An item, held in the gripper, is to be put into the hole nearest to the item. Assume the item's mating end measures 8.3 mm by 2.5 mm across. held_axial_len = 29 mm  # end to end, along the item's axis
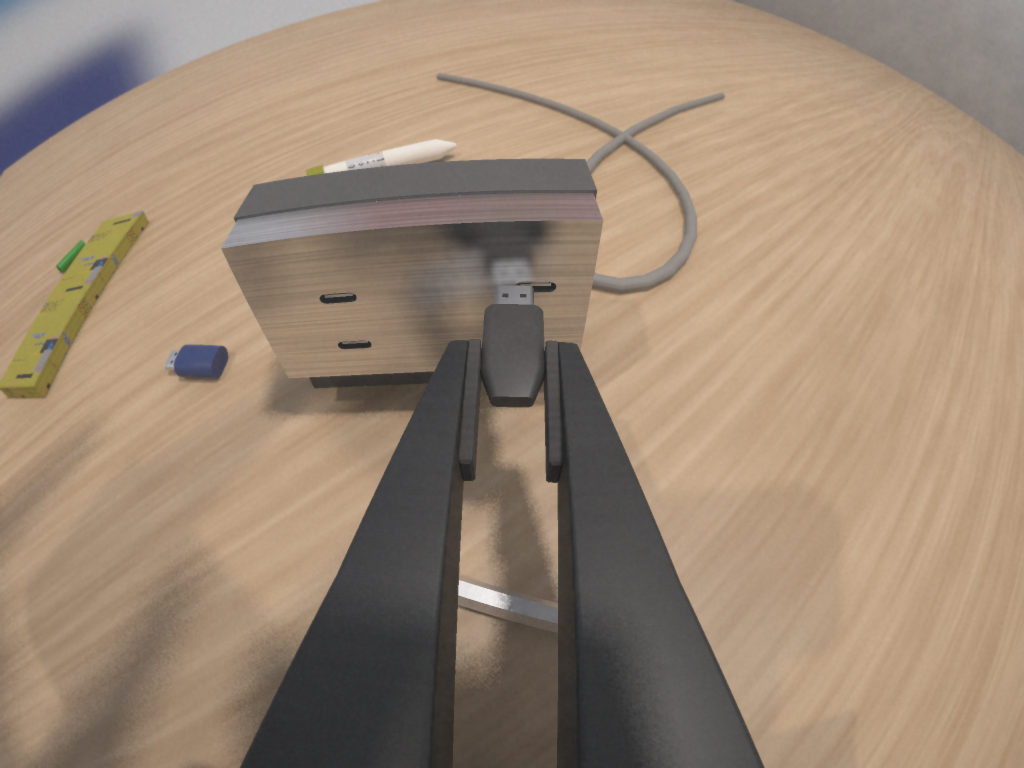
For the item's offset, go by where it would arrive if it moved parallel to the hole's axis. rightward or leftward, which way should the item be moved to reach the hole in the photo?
rightward
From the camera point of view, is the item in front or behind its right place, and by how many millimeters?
In front, 0.7 mm
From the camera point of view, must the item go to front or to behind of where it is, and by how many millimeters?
To behind, 0.7 mm
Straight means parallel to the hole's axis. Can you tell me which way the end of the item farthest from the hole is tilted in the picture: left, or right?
Left
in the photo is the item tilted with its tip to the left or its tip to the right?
right
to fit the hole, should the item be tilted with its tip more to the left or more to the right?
left
